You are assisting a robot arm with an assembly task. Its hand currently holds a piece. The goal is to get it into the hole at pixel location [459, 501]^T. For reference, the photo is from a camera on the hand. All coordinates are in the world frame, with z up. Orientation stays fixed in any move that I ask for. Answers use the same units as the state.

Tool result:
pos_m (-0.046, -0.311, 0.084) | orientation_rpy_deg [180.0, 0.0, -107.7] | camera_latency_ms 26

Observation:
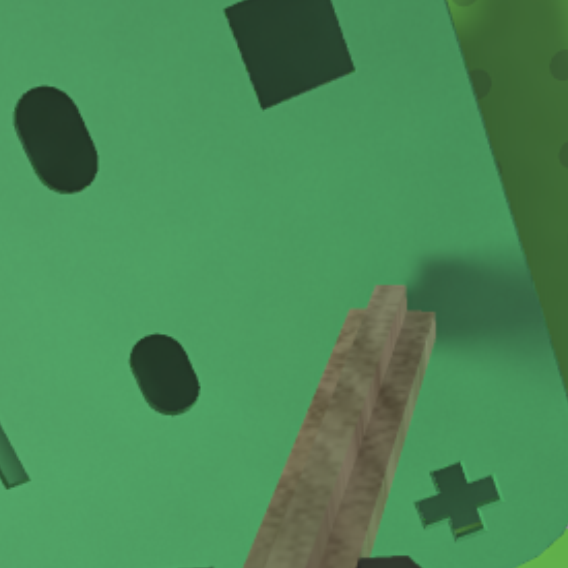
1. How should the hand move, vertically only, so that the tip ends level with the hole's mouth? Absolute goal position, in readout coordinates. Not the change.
(-0.046, -0.311, 0.077)
